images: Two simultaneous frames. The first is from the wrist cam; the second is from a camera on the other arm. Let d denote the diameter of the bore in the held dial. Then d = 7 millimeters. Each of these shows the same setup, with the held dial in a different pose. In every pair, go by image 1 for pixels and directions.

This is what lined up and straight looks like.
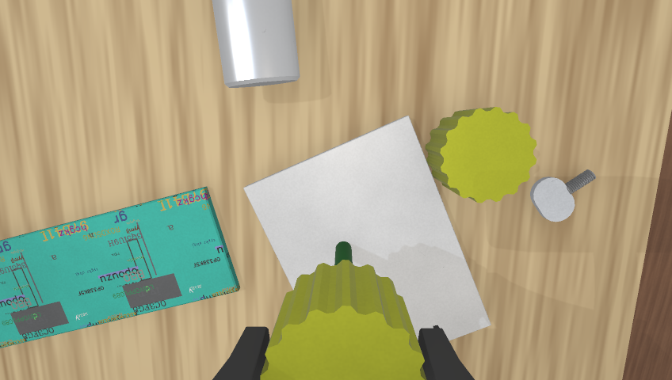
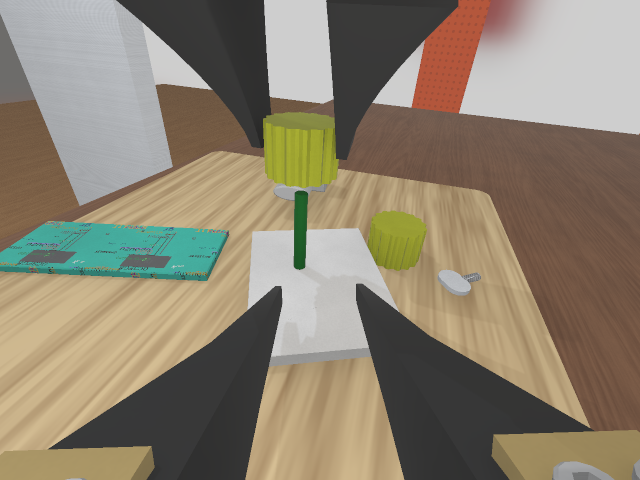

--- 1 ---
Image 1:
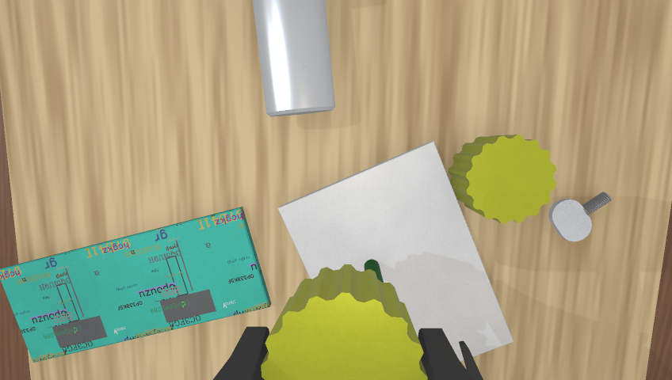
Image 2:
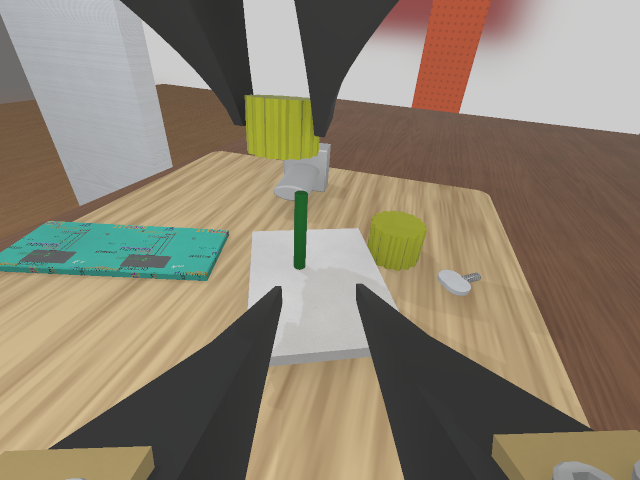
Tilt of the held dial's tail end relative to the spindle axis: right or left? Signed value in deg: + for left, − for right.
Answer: 1
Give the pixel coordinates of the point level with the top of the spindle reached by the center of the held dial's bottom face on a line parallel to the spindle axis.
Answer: (346, 299)

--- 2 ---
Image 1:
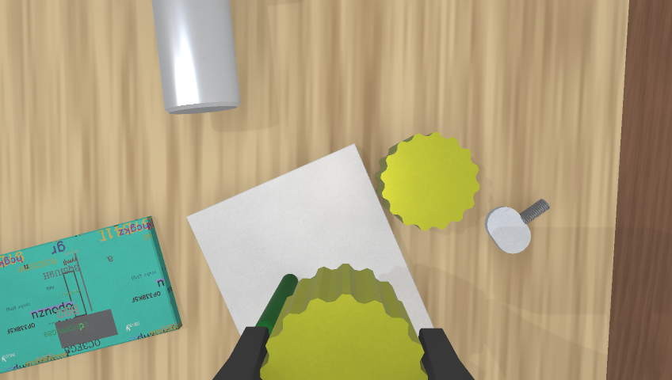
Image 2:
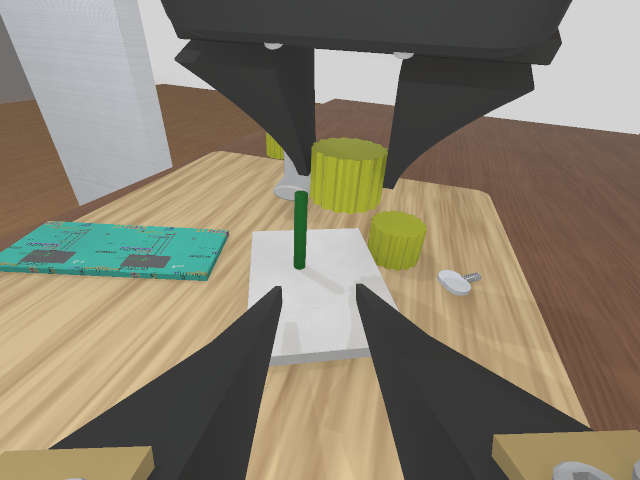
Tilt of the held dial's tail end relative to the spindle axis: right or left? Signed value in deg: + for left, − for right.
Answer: 0
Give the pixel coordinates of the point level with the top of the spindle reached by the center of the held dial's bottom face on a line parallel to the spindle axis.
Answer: (343, 325)
